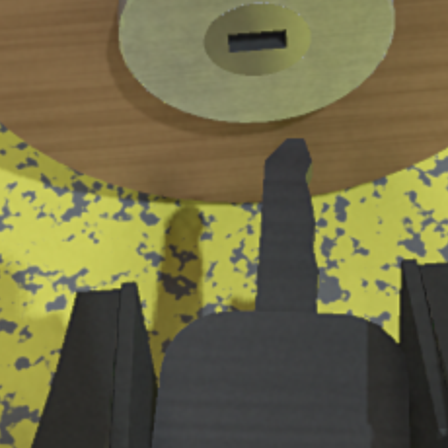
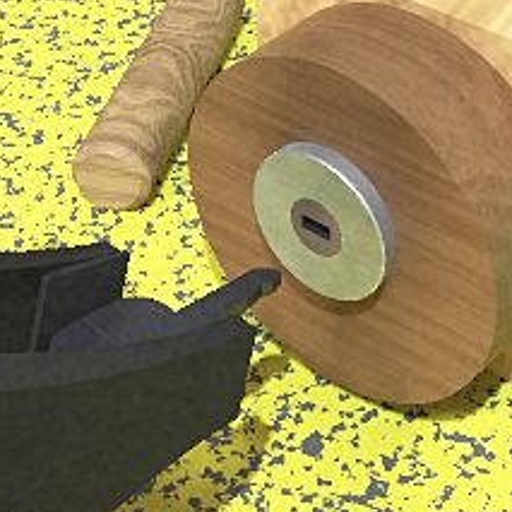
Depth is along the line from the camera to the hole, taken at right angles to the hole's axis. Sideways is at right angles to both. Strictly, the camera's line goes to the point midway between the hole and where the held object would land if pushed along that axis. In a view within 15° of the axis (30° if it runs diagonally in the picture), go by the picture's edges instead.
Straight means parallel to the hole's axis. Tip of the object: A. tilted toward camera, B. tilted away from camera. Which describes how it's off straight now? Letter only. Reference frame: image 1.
B
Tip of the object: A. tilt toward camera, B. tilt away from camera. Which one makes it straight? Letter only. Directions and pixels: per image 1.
A
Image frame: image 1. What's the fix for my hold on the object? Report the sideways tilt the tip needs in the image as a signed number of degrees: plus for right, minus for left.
-7°
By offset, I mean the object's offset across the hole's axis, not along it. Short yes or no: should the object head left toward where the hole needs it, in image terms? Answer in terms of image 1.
Yes
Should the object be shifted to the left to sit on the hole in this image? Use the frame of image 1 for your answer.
Yes
